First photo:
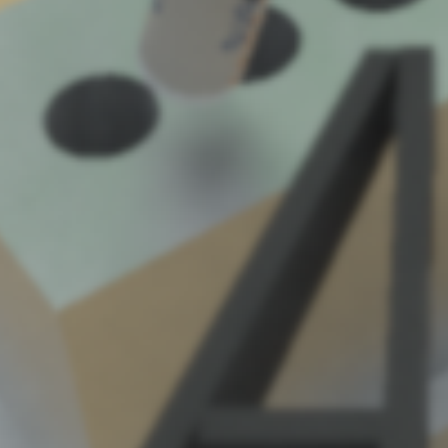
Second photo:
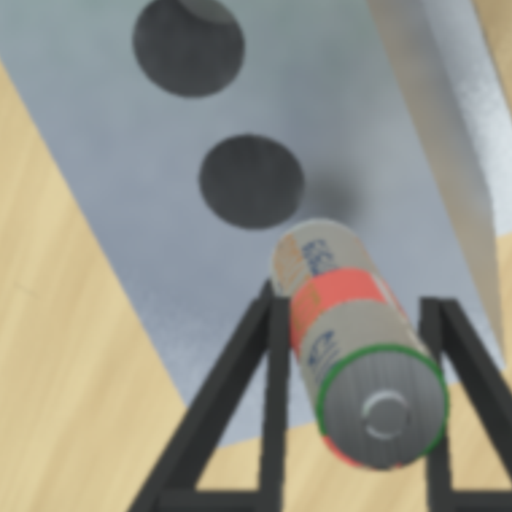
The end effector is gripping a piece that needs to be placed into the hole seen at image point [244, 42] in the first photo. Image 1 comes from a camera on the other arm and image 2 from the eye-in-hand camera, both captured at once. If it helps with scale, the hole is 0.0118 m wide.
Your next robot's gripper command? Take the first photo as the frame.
Tilt the piece's back end 16° to the left and 10° away from the viewer, pivoting on its leading end. Move the piece 6 mm to the right and 8 mm away from the viewer. Then guide it straight in.
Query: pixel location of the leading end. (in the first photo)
[188, 63]
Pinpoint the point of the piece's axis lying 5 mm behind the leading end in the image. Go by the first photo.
[198, 33]
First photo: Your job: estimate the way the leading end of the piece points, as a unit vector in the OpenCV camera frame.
[-0.28, 0.58, 0.77]
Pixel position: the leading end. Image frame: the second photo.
[318, 266]
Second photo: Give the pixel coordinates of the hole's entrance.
[251, 183]
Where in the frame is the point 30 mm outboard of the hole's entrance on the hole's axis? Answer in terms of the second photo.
[213, 331]
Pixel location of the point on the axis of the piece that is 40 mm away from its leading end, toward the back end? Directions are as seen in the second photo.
[376, 392]
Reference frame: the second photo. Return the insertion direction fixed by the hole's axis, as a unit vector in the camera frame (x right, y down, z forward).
[0.05, -0.52, 0.85]
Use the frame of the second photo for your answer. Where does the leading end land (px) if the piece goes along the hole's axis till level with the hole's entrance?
[322, 236]
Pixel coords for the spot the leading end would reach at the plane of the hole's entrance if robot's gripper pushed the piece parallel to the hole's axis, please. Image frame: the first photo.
[196, 108]
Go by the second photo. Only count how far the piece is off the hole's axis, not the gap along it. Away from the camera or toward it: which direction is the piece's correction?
Toward the camera.
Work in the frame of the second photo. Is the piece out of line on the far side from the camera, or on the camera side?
On the far side from the camera, 5 mm.
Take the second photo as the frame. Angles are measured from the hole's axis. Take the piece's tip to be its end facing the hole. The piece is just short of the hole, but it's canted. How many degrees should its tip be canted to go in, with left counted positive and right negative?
-8°
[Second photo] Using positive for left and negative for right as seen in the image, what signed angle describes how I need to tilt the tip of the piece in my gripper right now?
-8°
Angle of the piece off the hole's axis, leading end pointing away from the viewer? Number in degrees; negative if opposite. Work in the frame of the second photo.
+17
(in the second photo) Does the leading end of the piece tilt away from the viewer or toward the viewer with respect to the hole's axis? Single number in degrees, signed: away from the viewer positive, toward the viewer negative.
+17
